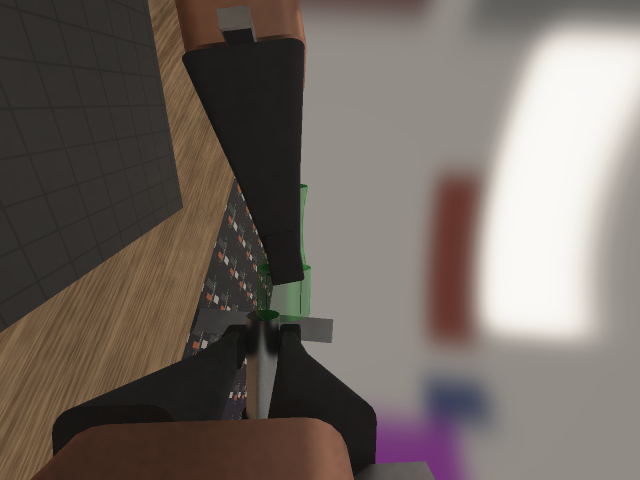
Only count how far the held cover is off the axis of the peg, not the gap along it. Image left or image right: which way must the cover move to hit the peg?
Image left

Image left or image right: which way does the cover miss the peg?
Image right

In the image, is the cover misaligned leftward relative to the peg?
No
